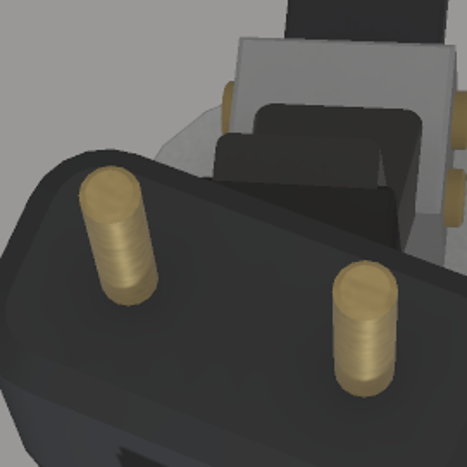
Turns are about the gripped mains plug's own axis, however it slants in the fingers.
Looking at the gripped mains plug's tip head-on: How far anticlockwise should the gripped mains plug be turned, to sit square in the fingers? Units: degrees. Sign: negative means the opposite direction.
17
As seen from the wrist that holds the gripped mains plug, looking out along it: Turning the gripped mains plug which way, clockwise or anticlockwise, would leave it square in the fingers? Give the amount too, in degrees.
17° clockwise
